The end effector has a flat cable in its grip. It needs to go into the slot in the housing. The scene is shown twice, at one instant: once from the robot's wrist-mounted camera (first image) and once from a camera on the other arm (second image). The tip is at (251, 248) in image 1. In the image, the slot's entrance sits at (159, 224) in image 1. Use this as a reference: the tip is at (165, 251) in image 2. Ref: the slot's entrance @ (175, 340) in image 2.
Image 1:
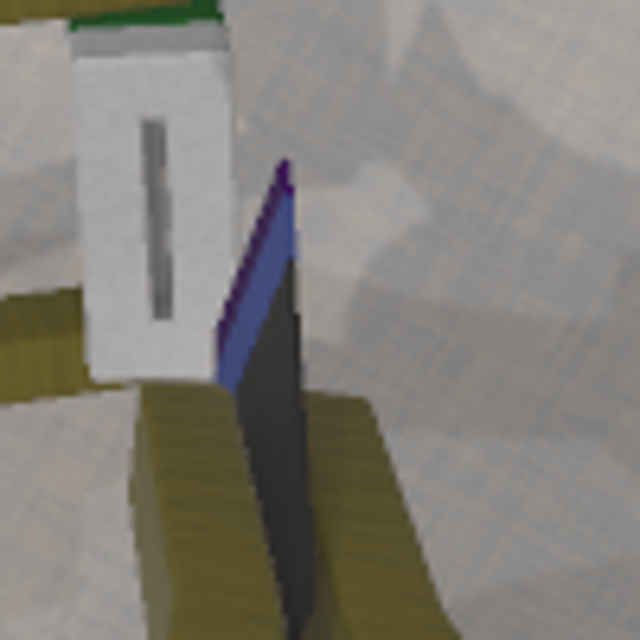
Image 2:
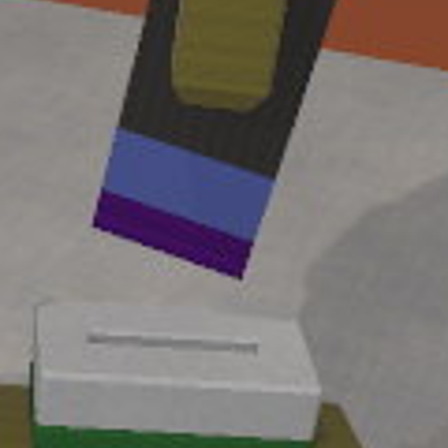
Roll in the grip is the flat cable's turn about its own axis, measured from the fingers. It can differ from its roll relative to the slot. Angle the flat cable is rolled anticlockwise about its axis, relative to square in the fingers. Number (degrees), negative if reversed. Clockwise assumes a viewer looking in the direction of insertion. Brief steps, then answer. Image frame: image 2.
Across its tip, its midline runs from (92, 225) to (241, 278)
Square in the fingers, that would run from (89, 233) to (243, 269)
So it's rolled about 10° clockwise
Answer: -10

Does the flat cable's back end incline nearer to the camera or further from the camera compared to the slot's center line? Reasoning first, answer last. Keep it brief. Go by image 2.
Tip at (165, 251)
10 mm back along its center line: (195, 151)
If it were straight, that would be at (181, 145)
The difference has a component of 3.5 px nearer to the camera
At about 6.24 px/mm, that's 3.5 / 6.24 = 0.6 mm
Its back end leans asin(0.6 / 10) = 3° that way, so its tip points further from the camera
Answer: nearer

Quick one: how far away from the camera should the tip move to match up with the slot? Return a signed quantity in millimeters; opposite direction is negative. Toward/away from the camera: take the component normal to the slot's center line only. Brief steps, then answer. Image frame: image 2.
Image 2: tip at (165, 251), slot at (175, 340)
Image 1: tip at (251, 248), slot at (159, 224)
Let g be the gap along the axis, d the offset away from image 2's camera, and s the offset to the right in image 2
s ≈ -1.8 mm
In image 2 it looks 6.9 mm out along the axis: 0.79 g + 0.61 d + 0.01 s = 6.9
In image 1 it looks 5.1 mm across the axis (right is positive): 0.96 d - 0.27 s = 5.1
Solving: g = 5.0 mm, d = 4.8 mm
Answer: -4.8

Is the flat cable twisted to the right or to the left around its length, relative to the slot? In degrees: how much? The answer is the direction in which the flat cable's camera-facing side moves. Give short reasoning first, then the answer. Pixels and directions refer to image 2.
Across its tip, its midline runs from (92, 225) to (241, 278)
Matched to the slot, that would run from (89, 240) to (241, 261)
So it's rolled about 19° to the left
Answer: 19° left
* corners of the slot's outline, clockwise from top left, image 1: (144, 123), (164, 122), (174, 321), (154, 322)
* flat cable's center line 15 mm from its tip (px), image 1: (256, 411)
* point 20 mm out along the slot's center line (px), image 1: (179, 402)
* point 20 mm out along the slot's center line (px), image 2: (209, 121)
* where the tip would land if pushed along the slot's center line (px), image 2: (158, 300)
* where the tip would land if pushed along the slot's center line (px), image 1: (243, 209)

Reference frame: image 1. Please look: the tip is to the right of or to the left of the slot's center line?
right

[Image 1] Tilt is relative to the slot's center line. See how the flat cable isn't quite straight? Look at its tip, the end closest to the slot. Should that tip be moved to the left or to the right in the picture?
Left

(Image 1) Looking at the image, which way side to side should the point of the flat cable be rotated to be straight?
Left
